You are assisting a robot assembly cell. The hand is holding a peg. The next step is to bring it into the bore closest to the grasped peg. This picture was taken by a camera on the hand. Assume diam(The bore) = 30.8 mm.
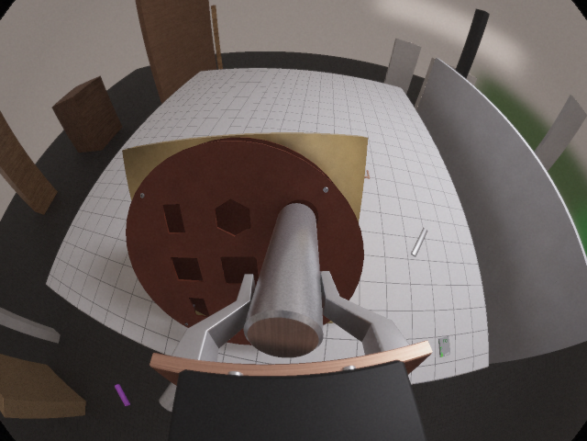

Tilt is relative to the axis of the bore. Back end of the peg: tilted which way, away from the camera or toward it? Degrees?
Toward the camera, 3°

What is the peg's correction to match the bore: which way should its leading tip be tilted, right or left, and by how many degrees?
Left, 6 degrees

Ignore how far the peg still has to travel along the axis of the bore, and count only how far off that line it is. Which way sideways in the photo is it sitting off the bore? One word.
left

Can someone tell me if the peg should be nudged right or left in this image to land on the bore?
It should be nudged right.

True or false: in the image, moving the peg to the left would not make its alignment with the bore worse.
False
